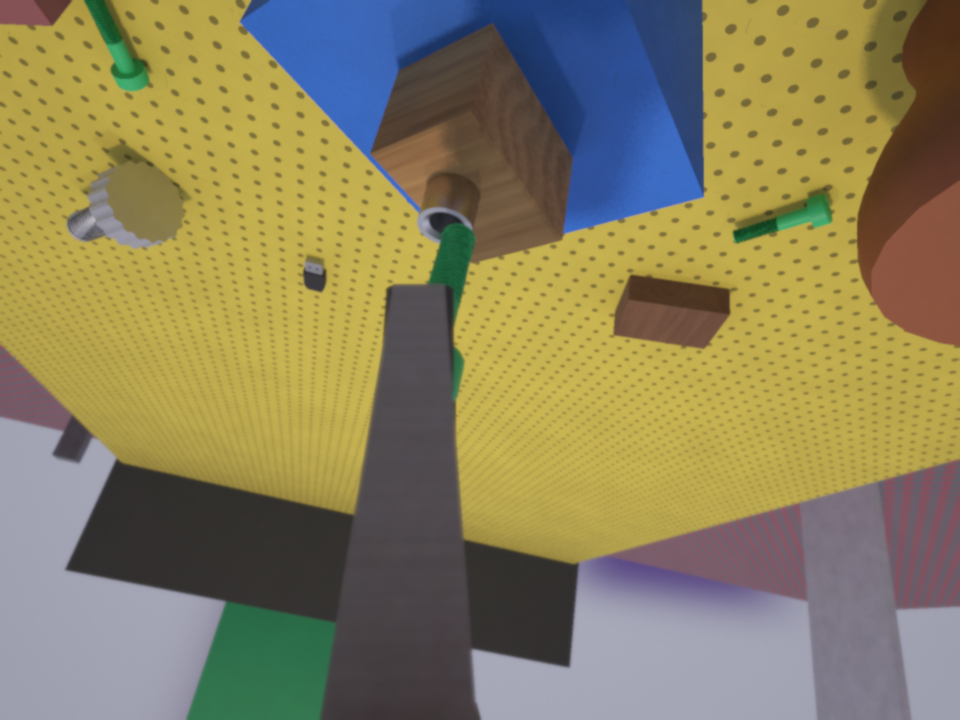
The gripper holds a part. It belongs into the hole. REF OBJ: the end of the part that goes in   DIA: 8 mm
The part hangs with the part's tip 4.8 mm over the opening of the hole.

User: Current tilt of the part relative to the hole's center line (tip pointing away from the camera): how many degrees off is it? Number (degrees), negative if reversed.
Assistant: 11
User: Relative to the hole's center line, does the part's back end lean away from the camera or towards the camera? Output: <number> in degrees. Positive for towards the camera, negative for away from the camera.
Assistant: 11
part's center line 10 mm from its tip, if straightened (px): (451, 270)
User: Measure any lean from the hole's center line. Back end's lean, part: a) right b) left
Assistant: b
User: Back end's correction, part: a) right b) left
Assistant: a
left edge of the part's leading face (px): (443, 231)
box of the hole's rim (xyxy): [427, 215, 461, 238]
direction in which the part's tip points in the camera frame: [0.15, -0.77, 0.62]
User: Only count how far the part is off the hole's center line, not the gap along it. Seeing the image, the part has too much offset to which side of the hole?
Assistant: The right
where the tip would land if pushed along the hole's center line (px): (463, 220)
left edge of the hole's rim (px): (427, 222)
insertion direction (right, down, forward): [0.16, -0.88, 0.45]
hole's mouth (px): (444, 227)
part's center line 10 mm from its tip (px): (451, 264)
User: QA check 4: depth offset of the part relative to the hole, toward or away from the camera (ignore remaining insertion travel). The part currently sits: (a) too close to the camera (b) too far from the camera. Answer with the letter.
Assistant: a
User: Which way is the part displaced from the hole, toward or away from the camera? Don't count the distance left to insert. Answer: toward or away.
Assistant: toward
